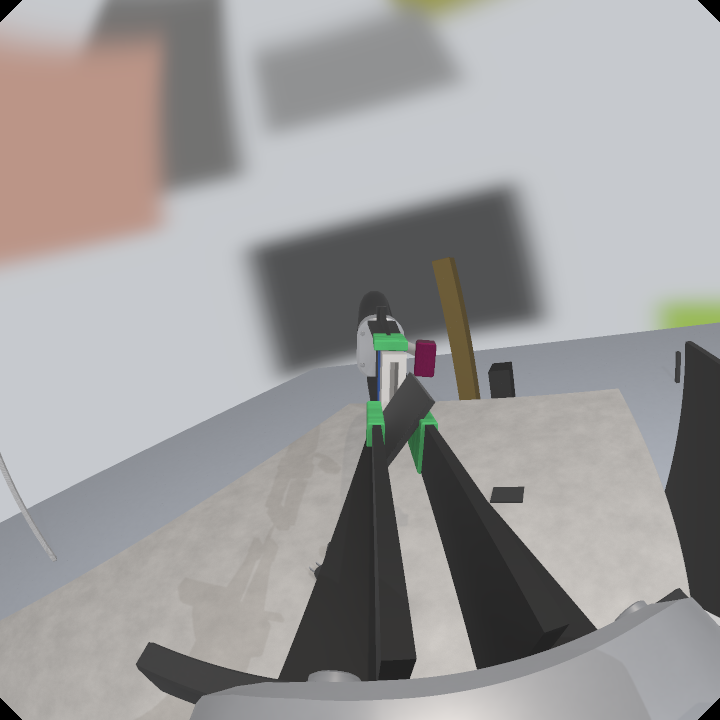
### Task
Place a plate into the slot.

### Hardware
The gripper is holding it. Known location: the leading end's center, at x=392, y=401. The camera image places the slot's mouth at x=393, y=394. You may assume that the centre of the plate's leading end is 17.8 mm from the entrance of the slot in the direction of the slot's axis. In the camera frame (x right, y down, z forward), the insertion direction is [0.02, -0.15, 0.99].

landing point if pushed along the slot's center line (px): x=390, y=393
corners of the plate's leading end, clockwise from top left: x=409, y=371, x=413, y=374, x=376, y=429, x=371, y=427

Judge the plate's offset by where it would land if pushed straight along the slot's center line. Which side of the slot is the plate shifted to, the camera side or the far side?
The camera side, 1.8 mm.

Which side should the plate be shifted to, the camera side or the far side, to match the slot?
The far side, 1.8 mm.
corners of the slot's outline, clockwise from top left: x=390, y=362, x=398, y=362, x=396, y=425, x=388, y=425
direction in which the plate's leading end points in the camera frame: [0.02, -0.15, 0.99]

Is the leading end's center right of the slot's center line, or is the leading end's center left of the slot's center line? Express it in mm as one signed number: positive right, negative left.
-1.6

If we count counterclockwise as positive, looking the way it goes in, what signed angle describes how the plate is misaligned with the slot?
-31.9°

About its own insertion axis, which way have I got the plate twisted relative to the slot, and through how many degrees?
Clockwise, through 31.9 degrees.

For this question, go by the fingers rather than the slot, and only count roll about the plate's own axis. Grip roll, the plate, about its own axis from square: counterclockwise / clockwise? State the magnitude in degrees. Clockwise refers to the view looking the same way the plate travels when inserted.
31.9° clockwise
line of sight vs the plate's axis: 17.3°
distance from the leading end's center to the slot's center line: 2.4 mm
